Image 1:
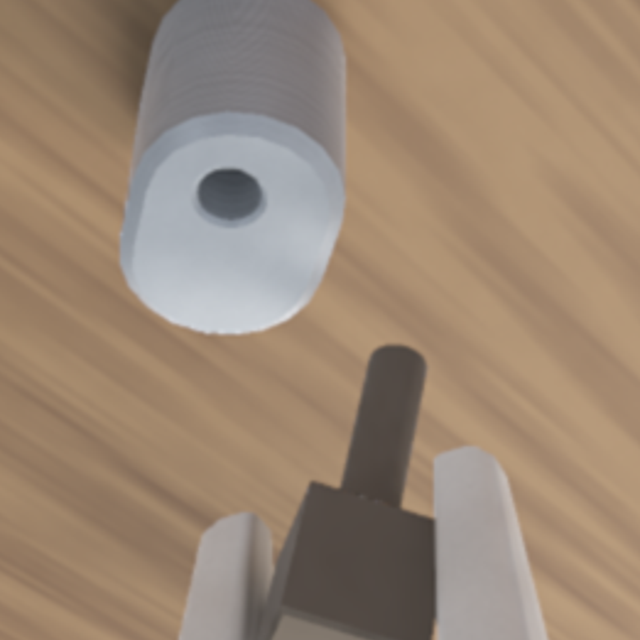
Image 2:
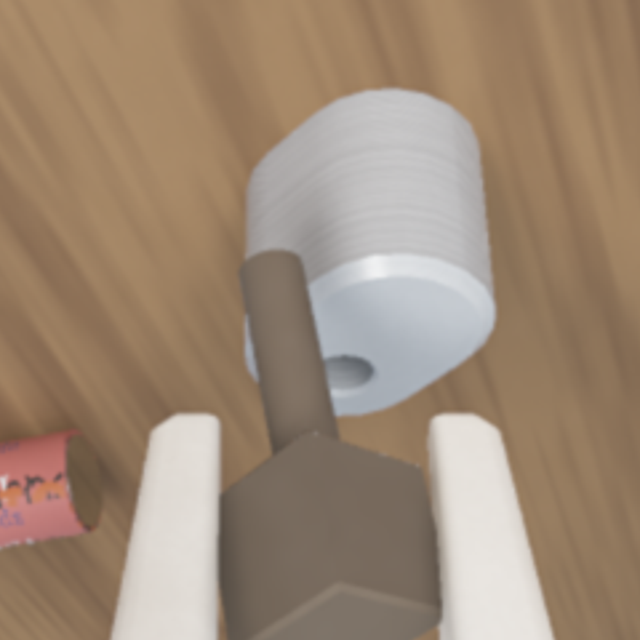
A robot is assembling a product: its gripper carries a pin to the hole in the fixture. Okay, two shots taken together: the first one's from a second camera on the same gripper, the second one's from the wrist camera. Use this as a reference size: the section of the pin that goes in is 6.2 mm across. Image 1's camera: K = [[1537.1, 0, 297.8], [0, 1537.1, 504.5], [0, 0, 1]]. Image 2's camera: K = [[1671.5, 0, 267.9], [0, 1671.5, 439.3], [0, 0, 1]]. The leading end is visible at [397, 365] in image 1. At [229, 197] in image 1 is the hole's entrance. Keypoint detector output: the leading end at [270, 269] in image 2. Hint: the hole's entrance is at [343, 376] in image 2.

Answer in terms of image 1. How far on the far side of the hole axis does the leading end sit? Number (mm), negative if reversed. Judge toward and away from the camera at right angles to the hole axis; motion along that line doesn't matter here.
+17.4
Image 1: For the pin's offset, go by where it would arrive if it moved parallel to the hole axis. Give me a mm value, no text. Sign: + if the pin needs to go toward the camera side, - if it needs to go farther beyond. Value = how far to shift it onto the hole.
17.4
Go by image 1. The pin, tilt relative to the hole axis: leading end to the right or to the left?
Right
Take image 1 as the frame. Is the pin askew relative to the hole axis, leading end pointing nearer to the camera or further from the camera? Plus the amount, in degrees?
1° nearer
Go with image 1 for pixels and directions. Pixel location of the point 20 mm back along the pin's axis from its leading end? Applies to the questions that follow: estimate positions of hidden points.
[367, 513]
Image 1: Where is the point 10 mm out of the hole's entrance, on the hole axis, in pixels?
[223, 266]
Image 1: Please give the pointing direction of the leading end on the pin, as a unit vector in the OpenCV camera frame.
[0.19, -0.76, 0.62]
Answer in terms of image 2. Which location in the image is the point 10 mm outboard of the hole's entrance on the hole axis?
[345, 453]
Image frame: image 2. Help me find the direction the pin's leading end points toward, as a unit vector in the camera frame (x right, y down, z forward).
[-0.16, -0.84, 0.51]
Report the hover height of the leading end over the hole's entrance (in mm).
4.9
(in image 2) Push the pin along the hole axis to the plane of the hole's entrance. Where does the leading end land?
[270, 230]
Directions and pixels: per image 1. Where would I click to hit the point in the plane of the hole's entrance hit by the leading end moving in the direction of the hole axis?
[397, 333]
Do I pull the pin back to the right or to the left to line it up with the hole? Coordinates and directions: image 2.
right
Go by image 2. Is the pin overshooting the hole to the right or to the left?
left
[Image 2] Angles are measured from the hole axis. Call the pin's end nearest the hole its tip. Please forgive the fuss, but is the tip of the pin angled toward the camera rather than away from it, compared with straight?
Yes
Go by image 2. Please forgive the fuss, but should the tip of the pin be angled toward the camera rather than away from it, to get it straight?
No
